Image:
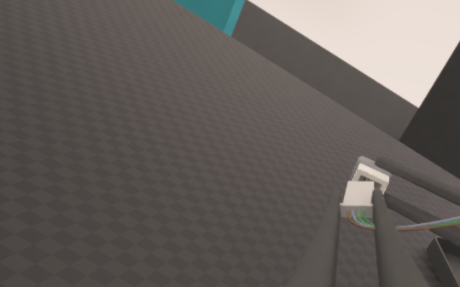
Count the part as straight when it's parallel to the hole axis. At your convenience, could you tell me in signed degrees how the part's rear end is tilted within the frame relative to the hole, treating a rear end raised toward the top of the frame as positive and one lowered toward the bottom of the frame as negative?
-8°
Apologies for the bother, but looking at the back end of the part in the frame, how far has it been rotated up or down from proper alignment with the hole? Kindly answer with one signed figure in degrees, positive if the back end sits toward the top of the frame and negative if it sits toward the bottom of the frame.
-8°
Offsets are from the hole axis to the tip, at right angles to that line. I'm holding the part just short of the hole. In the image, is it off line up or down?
up
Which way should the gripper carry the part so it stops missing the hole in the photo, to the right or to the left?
It should carry it to the right.
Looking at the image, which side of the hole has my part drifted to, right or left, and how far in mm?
Left, 2.8 mm
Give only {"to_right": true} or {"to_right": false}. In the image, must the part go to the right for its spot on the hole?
{"to_right": true}
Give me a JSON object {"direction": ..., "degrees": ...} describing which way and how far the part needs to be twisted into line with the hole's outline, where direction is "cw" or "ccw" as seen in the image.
{"direction": "cw", "degrees": 24}
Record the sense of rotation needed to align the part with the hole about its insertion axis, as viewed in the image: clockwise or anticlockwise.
clockwise
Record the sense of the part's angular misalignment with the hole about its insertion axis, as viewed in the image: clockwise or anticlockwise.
anticlockwise
